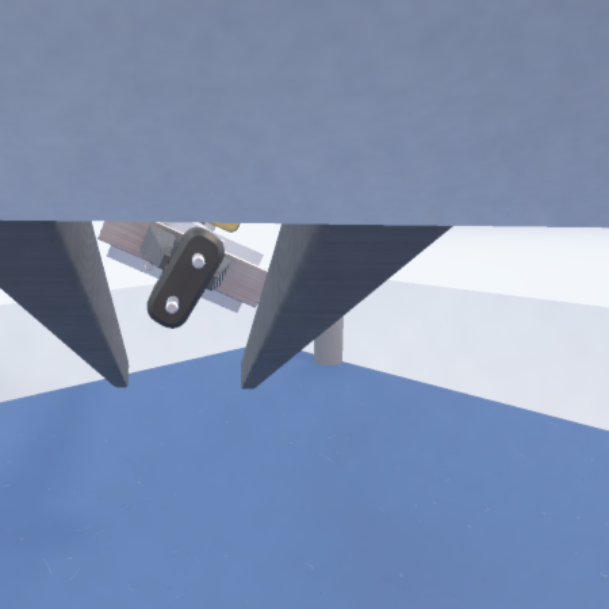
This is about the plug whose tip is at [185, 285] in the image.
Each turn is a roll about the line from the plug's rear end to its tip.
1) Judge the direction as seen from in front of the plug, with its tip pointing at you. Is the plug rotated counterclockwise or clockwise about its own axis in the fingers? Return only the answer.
clockwise
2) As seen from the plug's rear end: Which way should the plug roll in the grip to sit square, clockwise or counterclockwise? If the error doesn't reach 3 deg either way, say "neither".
clockwise
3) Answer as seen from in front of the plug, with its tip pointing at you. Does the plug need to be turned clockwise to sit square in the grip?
no
